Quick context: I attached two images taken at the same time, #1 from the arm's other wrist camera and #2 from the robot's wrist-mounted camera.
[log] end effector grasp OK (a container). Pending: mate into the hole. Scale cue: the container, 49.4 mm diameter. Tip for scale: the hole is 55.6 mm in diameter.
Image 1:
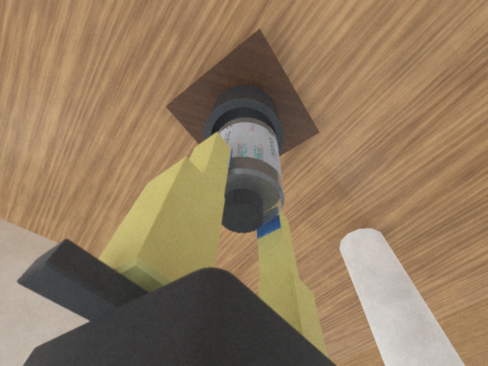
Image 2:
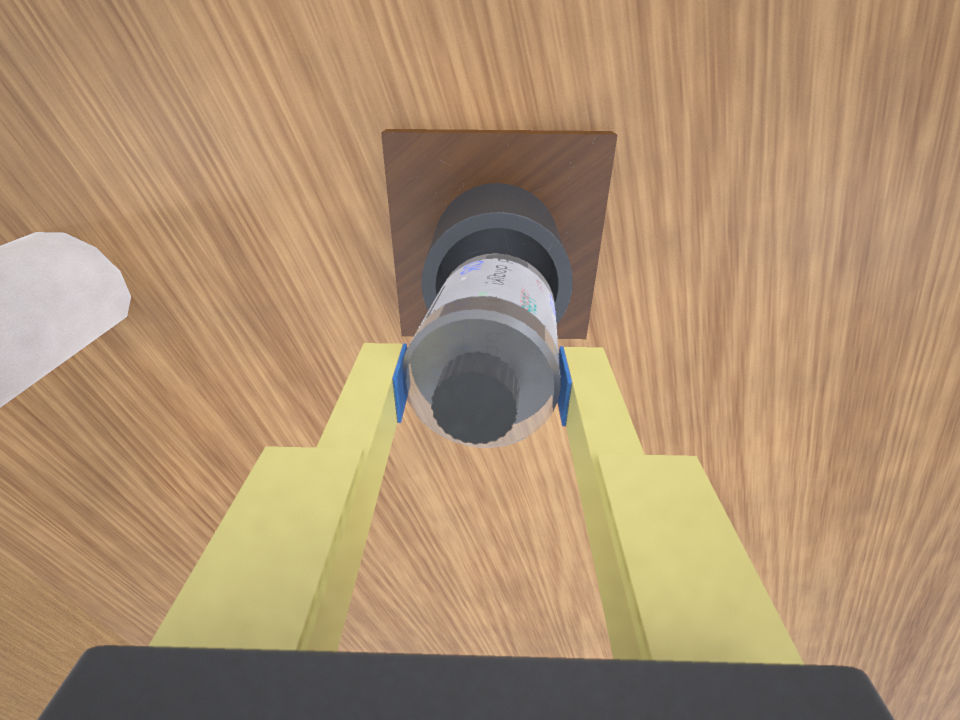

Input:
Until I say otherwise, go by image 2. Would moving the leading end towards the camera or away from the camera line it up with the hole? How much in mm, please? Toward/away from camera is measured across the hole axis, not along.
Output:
3 mm towards
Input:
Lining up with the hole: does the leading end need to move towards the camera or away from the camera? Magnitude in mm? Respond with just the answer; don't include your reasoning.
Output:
3 mm towards
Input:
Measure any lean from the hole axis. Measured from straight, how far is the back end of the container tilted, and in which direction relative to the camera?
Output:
5.5°, toward the camera
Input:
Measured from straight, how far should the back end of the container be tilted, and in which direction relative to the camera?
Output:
5.5°, away from the camera
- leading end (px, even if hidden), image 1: (246, 145)
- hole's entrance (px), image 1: (243, 140)
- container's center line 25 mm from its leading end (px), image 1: (245, 163)
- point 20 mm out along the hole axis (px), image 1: (242, 150)
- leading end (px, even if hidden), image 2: (496, 309)
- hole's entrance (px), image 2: (496, 288)
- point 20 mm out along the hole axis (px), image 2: (497, 308)
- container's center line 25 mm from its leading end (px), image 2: (491, 333)
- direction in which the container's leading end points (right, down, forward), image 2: [0.11, -0.46, 0.88]
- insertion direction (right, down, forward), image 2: [0.02, -0.55, 0.84]
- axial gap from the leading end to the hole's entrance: 14 mm
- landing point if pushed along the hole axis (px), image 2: (496, 294)
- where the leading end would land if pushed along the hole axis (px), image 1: (246, 138)
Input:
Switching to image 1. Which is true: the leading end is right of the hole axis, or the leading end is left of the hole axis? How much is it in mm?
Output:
2 mm right
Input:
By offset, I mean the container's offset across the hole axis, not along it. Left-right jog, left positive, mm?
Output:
2 mm
